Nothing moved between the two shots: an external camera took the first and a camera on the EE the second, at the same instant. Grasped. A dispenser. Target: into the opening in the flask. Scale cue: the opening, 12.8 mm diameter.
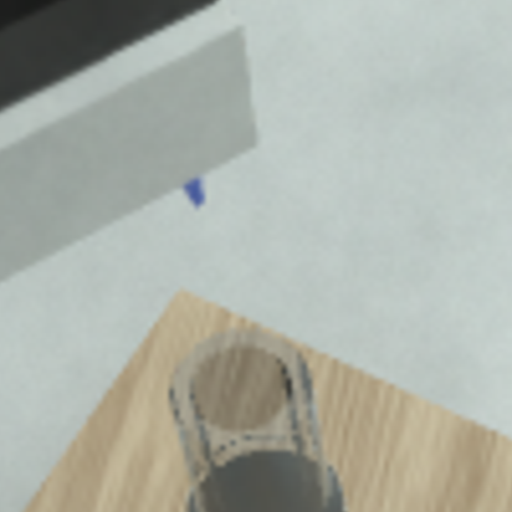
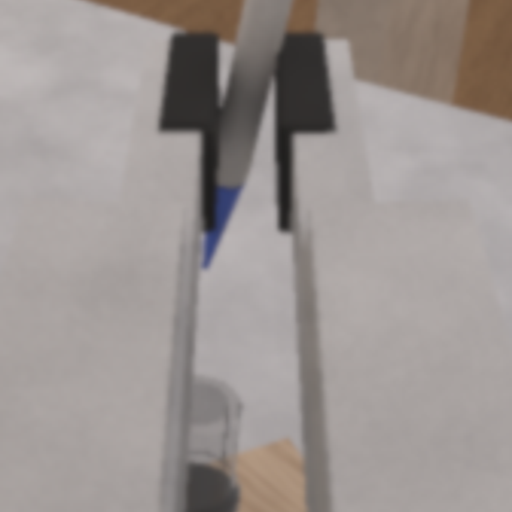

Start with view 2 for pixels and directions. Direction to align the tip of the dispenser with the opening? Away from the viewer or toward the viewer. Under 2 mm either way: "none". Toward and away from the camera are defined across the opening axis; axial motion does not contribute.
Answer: none

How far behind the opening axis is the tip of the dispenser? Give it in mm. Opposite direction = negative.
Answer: -0.1

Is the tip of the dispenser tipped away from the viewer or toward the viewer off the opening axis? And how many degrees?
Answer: away, 6.0°

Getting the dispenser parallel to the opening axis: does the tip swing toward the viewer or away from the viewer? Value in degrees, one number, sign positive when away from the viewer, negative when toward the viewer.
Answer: -6.0

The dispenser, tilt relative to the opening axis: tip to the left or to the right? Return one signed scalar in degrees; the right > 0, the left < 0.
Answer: -6.7

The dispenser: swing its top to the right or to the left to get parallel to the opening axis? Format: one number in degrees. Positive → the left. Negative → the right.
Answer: +6.7
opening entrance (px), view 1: [240, 388]
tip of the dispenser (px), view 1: [198, 201]
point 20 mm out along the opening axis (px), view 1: [221, 297]
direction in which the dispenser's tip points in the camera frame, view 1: [0.03, 0.27, 0.96]
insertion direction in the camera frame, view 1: [0.02, 0.42, 0.91]
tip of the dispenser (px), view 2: [205, 267]
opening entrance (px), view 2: [198, 403]
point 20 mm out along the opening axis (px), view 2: [203, 336]
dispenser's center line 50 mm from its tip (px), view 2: [254, 62]
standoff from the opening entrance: 38.6 mm
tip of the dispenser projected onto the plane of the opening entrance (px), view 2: [196, 403]
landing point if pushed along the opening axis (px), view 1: [237, 385]

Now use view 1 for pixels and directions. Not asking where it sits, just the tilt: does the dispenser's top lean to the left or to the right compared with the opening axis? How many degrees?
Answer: Hard to tell from this view: somewhere between 27.0° left and 6.0° right. A closer look or another angle would help.
